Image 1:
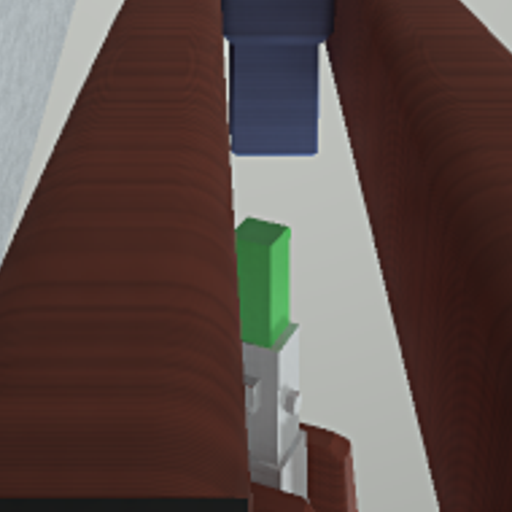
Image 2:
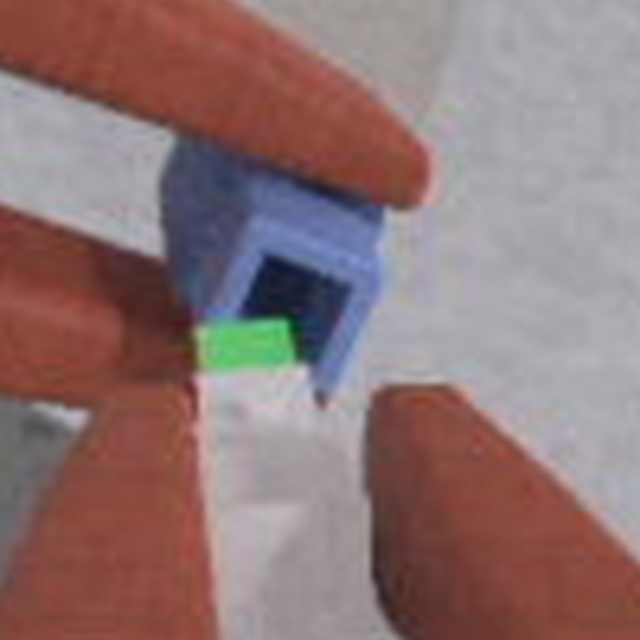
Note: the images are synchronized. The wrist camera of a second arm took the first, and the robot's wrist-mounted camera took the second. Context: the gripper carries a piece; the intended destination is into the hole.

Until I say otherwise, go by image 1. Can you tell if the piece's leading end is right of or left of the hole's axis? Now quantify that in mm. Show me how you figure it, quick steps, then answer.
Tip at (258, 231), hole at (271, 140)
Gap along the axis ≈ 9.0 mm
Pushed straight in, it lands at (259, 151)
Its miss has a component of 12.5 px left
Scale that way ≈ 9.27 px/mm
Offset = 12.5 / 9.27 = 1.3 mm
So: 1.3 mm left
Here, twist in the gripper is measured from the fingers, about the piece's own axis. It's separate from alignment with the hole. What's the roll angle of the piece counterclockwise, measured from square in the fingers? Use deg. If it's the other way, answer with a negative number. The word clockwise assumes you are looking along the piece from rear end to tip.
5
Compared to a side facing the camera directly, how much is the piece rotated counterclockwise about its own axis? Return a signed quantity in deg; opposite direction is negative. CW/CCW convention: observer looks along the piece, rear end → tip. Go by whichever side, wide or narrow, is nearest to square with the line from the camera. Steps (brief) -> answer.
Across its tip, its midline runs from (236, 225) to (280, 236)
Square to the camera, that would run from (234, 230) to (282, 231)
So it's rolled about 24° counterclockwise
So: 24
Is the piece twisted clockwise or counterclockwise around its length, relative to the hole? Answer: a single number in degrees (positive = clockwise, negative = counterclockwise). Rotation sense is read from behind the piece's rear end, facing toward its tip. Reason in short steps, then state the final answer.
Across its tip, its midline runs from (236, 225) to (280, 236)
Matched to the hole, that would run from (234, 231) to (282, 231)
So it's rolled about 28° counterclockwise
So: -28
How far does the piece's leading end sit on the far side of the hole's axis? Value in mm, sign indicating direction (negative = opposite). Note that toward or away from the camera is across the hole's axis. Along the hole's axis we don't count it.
-3.2
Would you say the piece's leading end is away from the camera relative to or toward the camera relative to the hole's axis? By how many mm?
3.2 mm toward
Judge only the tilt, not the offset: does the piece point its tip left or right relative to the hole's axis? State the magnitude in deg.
0°
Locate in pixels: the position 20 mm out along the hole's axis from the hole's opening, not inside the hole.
(270, 311)
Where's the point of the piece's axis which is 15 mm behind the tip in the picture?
(257, 360)
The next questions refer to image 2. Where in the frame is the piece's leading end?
(243, 364)
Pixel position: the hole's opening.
(290, 311)
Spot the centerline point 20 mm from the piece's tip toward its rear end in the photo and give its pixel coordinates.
(267, 496)
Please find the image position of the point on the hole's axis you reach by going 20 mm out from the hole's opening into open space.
(319, 427)
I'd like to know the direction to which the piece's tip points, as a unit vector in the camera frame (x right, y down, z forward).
[0.01, -0.28, 0.96]
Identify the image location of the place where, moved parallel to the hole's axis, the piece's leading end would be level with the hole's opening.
(235, 315)
